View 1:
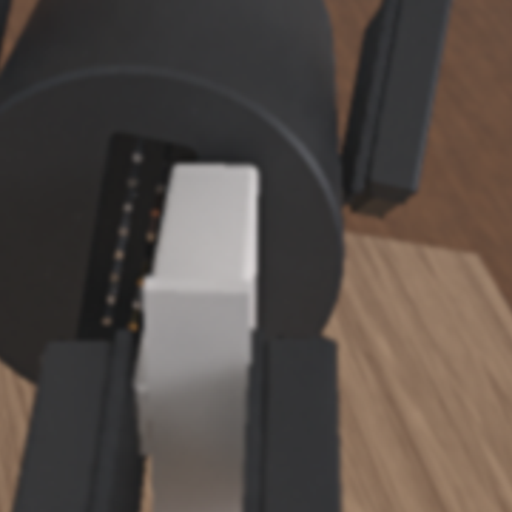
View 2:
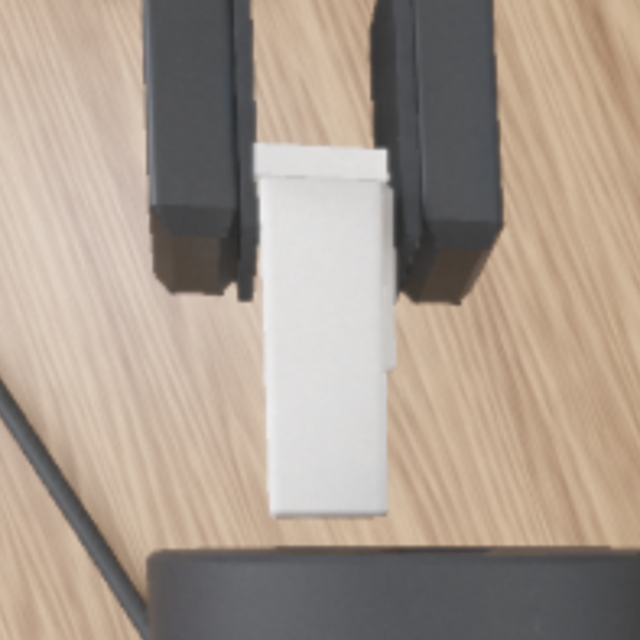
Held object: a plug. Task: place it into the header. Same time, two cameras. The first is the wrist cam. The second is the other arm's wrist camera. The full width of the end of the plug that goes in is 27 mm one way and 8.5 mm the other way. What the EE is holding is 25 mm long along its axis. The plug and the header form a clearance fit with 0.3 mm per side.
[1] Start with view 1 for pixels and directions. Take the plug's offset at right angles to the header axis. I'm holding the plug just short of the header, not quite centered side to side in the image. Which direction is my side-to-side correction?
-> Leftward.
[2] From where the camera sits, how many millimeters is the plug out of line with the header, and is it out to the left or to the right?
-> 9.1 mm, to the right
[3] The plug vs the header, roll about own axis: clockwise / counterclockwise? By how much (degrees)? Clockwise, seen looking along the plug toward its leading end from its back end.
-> 11 degrees counterclockwise
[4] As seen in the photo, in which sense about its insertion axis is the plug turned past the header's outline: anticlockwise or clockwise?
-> anticlockwise
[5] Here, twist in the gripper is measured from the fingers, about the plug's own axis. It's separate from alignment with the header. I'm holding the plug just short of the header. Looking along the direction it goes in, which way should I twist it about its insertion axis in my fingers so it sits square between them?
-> Counterclockwise
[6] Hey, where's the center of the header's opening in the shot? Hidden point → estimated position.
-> [133, 253]
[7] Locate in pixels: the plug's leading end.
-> [215, 277]
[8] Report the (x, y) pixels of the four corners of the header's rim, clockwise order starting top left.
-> [110, 129], [199, 148], [153, 362], [73, 347]
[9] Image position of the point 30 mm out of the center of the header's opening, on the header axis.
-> [94, 426]
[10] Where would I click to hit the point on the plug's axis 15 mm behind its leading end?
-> [206, 359]
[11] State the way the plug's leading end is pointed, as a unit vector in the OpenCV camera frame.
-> [0.01, -0.55, 0.84]
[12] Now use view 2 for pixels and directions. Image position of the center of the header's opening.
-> [436, 549]
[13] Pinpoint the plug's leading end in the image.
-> [323, 517]
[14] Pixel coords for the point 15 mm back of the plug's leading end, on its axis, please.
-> [319, 326]
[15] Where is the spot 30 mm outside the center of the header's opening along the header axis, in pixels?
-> [431, 165]
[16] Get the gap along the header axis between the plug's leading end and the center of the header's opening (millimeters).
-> 2.6
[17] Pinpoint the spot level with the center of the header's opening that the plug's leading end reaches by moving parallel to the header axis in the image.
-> [324, 549]
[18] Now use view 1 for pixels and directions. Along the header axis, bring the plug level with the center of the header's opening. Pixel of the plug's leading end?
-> [216, 265]
